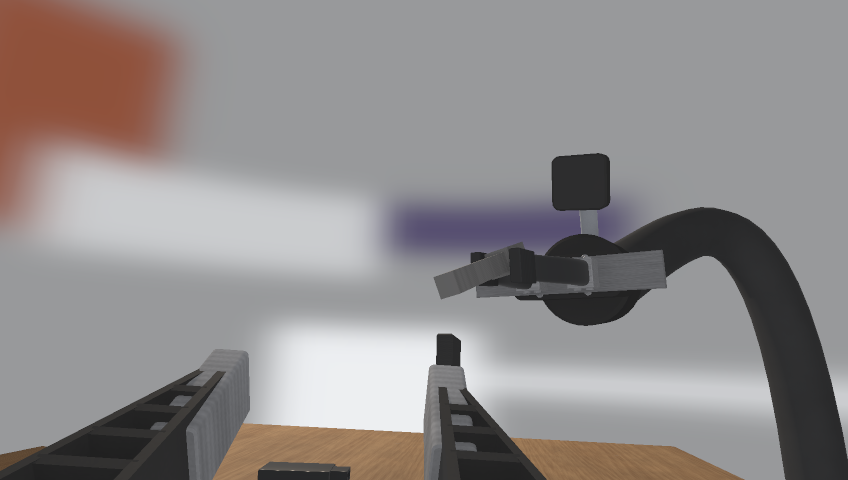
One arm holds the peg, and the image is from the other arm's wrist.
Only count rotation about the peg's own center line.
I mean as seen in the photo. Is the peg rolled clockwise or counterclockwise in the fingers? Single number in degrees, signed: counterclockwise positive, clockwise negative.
+12
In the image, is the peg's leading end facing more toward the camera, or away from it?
toward
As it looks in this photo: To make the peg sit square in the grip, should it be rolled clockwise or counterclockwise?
clockwise
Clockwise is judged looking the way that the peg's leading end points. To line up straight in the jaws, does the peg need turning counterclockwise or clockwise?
counterclockwise
